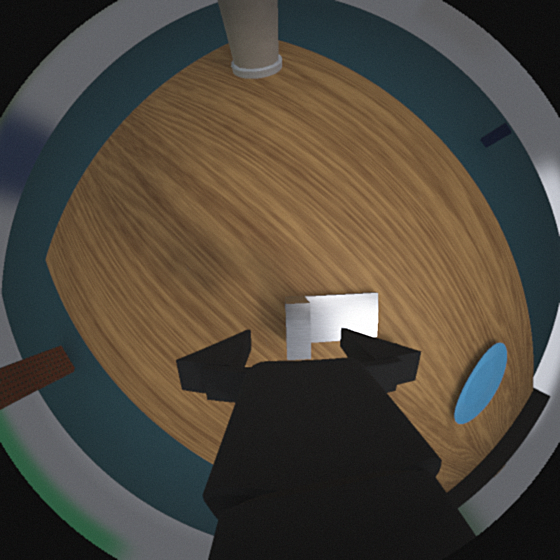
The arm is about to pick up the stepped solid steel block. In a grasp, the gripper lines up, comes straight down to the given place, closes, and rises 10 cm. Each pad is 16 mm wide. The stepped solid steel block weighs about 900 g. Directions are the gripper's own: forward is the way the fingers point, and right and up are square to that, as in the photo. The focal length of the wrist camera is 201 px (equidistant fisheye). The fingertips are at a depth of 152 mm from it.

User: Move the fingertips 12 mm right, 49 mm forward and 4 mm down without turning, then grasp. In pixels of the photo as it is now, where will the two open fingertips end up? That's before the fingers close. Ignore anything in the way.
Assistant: (270, 327) and (338, 324)

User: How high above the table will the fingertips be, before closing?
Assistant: 33 mm

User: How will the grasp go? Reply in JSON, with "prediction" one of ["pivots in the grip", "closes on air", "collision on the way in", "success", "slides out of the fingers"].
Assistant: {"prediction": "success"}

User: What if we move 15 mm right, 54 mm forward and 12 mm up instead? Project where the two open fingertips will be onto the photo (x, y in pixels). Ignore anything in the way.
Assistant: (273, 310) and (340, 308)

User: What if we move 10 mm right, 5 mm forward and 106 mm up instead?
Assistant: (261, 205) and (348, 206)

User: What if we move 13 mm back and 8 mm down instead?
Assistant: (249, 355) and (344, 352)
